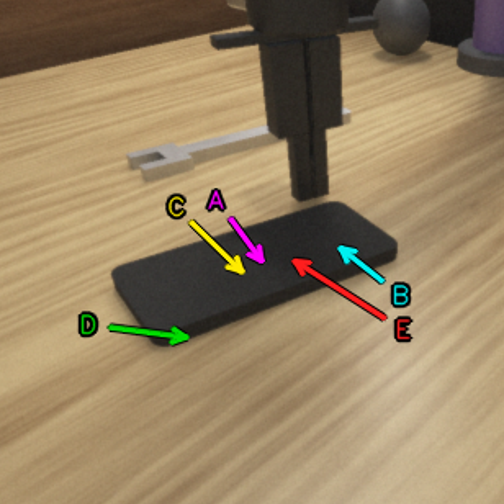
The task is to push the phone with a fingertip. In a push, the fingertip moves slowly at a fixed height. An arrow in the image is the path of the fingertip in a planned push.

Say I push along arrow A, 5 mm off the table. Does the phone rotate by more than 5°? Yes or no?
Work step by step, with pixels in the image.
The push goes from (231, 219) to (261, 260).
In the image, it goes mostly down.
The center of mass is at (261, 263).
The push's line passes through the center of mass.
Pushing down, through the center of mass, slides it with almost no turn.
Answer: No
